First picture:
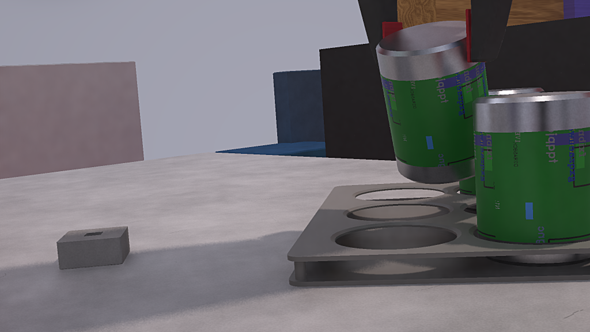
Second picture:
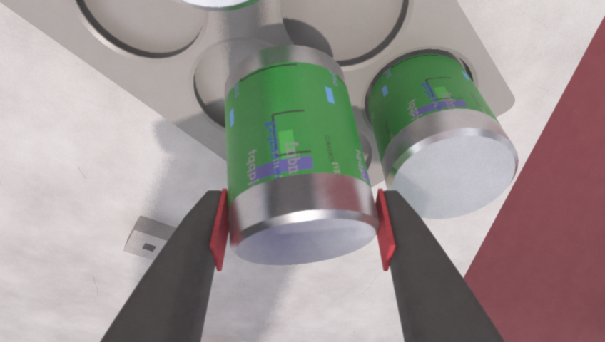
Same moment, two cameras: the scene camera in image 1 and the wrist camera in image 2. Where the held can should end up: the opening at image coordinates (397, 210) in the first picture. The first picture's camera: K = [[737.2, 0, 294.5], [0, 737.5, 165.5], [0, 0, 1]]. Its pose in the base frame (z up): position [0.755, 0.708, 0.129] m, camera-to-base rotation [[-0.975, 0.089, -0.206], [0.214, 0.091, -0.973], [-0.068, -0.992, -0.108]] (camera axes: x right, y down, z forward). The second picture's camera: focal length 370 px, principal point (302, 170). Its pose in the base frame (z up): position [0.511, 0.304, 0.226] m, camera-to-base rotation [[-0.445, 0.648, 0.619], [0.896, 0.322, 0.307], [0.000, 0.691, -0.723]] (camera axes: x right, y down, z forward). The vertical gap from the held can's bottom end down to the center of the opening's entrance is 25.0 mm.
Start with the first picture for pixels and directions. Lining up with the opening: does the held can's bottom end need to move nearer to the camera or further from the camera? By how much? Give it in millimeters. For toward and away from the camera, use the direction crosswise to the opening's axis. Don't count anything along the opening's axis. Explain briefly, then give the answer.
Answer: The first picture: leading end at (446, 163), opening at (397, 210)
The second picture: leading end at (285, 88), opening at (247, 93)
Let g be the gap along the axis, d the offset away from the first picture's camera, and s the offset to the right in the first picture
s ≈ 27.7 mm
In the first picture it looks 24.4 mm out along the axis: 0.98 g + 0.17 d - 0.01 s = 24.4
In the second picture it looks 15.5 mm across the axis (right is positive): -0.84 d + 0.54 s = 15.5
Solving: g = 25.3 mm, d = -0.6 mm
Final answer: 0.6 mm further
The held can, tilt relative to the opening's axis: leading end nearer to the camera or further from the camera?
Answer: further
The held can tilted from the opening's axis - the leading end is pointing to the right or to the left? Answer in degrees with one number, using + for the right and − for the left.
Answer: 6
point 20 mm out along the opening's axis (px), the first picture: (395, 174)
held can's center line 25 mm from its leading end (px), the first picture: (440, 121)
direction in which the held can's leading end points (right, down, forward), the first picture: [0.22, 0.90, 0.39]
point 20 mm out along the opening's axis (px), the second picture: (243, 115)
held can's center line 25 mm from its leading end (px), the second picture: (291, 134)
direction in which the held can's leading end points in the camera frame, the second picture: [-0.13, -0.87, 0.48]
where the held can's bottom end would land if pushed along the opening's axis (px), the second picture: (286, 61)
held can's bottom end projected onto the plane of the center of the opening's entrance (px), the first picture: (448, 208)
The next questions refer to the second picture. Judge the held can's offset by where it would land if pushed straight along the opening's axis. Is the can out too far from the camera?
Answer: No
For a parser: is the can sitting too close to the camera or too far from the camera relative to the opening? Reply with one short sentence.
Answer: It is too close to the camera.
